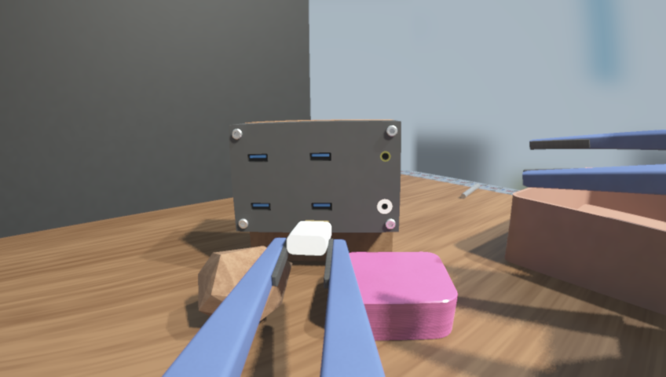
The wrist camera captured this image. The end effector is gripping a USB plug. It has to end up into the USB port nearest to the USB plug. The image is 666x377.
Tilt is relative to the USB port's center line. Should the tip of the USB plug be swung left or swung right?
It should be swung left.

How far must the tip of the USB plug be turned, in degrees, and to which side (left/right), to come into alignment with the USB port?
3 degrees, left

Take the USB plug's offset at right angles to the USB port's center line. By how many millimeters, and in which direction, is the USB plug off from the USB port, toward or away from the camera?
1.1 mm away from the camera

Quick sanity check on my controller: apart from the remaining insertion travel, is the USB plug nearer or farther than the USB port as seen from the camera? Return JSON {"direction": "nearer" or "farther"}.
{"direction": "farther"}

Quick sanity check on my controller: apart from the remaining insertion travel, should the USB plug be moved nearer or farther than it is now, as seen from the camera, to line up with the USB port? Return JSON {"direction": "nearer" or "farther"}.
{"direction": "nearer"}

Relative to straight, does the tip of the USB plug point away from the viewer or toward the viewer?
away

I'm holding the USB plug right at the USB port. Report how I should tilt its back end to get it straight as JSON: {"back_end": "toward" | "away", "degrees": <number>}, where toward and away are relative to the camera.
{"back_end": "away", "degrees": 6}
